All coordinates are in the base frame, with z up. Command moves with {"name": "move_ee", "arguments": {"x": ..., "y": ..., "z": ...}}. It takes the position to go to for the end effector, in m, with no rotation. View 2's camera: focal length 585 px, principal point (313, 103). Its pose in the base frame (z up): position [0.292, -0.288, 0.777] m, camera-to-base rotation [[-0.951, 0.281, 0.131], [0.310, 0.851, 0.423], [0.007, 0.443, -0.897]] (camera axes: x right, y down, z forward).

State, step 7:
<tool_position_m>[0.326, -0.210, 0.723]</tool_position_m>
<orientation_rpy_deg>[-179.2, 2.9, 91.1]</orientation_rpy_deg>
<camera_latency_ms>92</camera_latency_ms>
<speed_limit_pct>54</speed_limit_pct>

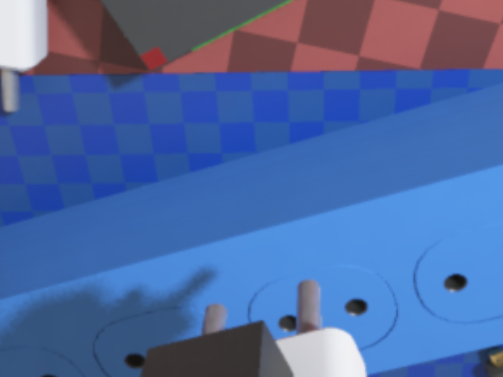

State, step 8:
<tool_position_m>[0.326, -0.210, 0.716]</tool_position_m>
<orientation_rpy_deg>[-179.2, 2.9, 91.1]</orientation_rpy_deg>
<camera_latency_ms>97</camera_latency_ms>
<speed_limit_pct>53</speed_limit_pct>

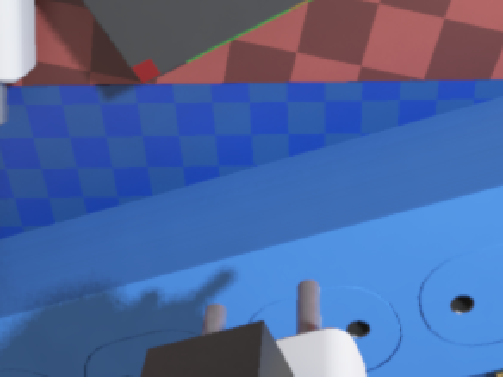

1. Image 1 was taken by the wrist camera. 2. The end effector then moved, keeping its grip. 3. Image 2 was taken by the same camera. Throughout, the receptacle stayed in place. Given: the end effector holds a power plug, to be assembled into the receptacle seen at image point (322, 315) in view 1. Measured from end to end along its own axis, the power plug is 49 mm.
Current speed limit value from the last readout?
53%

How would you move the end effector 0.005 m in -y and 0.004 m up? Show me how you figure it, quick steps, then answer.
Now at [0.326, -0.210, 0.716]
Move by [0.000, -0.005, 0.004]
x: 0.326 + 0.000 = 0.326
y: -0.210 - 0.005 = -0.215
z: 0.716 + 0.004 = 0.720
Final answer: {"name": "move_ee", "arguments": {"x": 0.326, "y": -0.215, "z": 0.720}}

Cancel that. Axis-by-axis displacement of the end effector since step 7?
[0.000, 0.000, -0.007]

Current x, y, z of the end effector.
[0.326, -0.210, 0.716]
